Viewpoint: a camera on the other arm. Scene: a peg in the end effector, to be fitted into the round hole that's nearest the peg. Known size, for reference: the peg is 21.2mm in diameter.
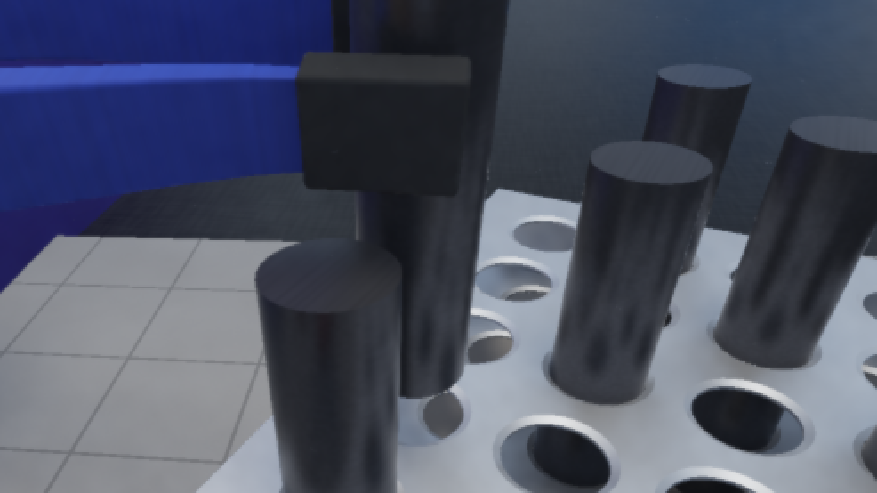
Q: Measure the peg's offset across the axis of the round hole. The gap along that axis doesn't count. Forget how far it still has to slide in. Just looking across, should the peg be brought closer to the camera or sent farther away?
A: farther away

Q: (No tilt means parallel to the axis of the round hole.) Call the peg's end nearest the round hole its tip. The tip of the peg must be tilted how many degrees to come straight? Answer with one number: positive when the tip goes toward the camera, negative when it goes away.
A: +6°

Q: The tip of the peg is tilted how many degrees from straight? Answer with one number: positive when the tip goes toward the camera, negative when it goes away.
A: -6°

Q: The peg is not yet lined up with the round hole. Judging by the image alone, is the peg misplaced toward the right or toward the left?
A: Toward the left
